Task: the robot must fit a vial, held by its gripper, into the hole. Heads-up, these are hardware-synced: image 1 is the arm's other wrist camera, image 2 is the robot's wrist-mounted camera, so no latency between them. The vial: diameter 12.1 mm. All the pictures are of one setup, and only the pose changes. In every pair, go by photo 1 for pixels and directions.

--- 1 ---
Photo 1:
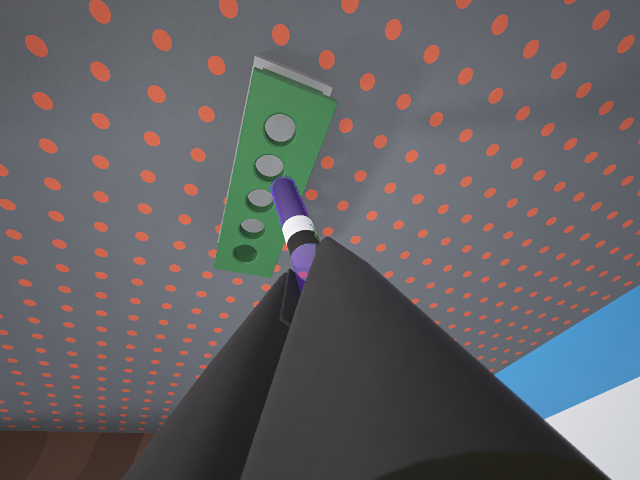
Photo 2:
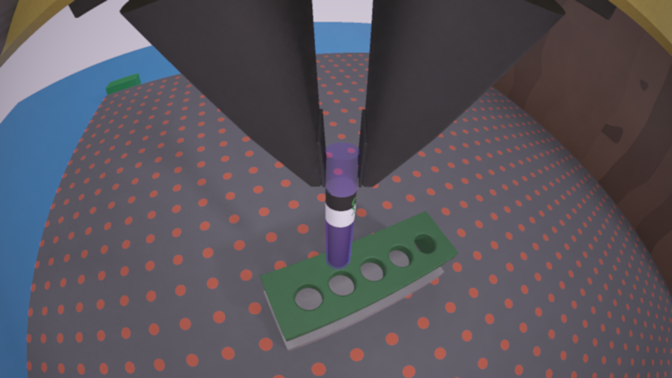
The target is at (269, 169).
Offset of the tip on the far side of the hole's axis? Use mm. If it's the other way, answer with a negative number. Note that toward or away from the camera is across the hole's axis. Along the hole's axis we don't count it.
0.1
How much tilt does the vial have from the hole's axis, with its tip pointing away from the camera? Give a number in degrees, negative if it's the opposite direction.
-3
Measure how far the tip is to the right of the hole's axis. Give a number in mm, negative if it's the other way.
6.5

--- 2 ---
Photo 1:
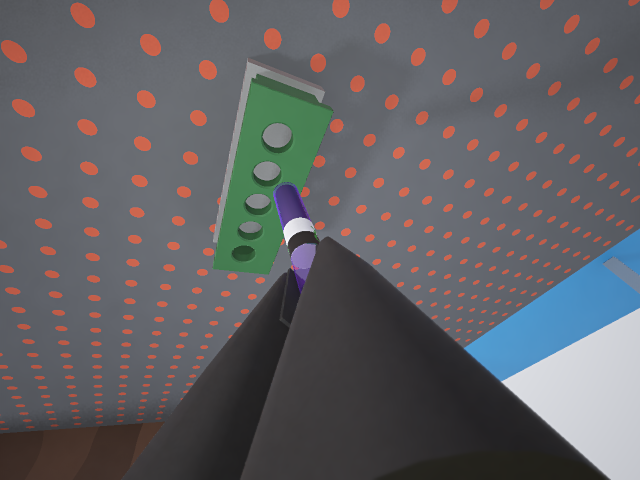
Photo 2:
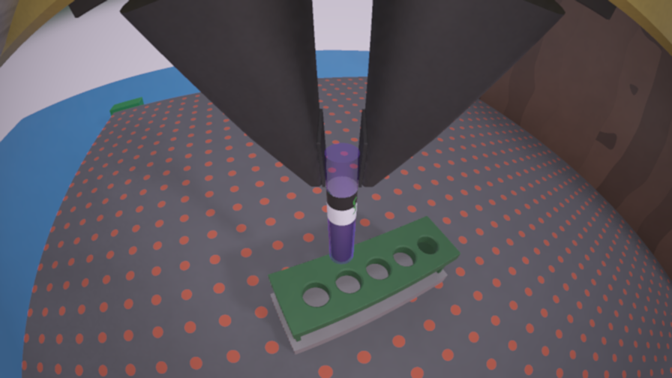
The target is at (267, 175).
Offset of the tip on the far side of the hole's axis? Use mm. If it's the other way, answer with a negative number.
-0.7
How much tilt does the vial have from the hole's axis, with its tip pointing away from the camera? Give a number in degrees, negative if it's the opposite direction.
4
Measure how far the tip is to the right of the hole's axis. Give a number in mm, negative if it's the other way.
7.5

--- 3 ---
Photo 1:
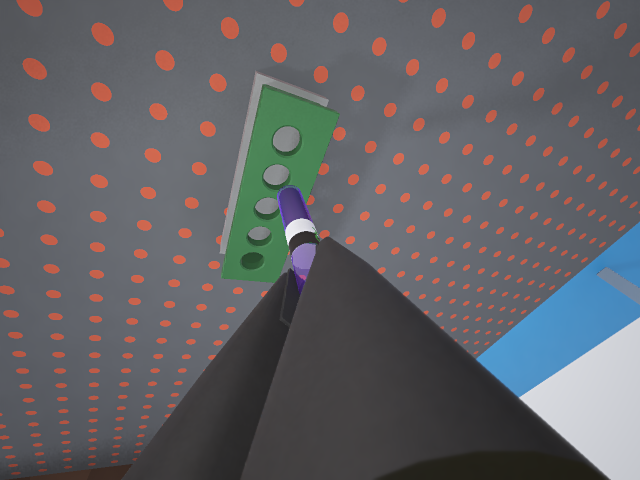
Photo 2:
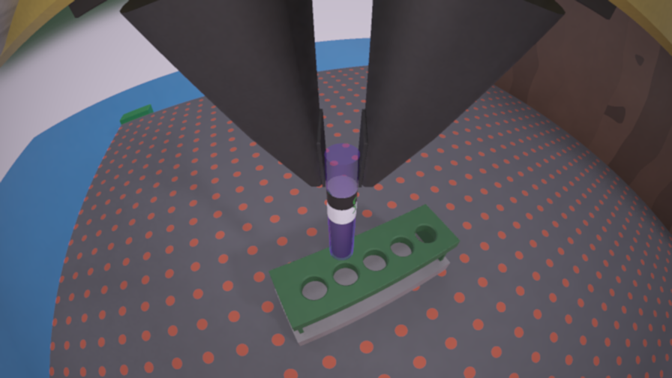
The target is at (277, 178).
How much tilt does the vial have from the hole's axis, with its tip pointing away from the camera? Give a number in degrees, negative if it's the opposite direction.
1
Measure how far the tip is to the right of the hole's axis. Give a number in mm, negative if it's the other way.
3.2

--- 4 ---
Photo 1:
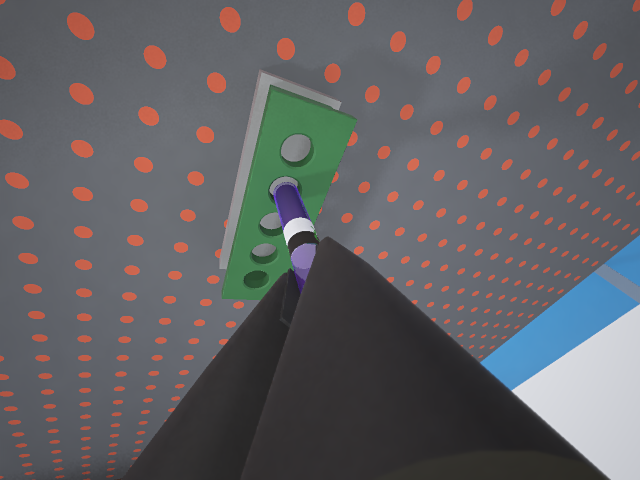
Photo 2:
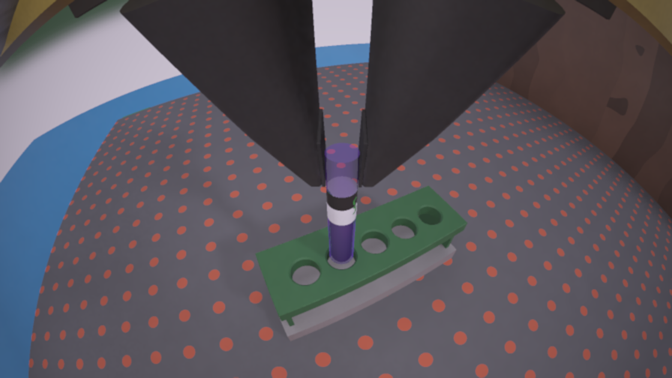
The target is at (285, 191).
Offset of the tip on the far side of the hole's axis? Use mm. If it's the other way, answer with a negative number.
0.0
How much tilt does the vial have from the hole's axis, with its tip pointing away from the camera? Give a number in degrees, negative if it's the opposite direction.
0
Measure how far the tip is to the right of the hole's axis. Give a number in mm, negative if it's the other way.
0.0
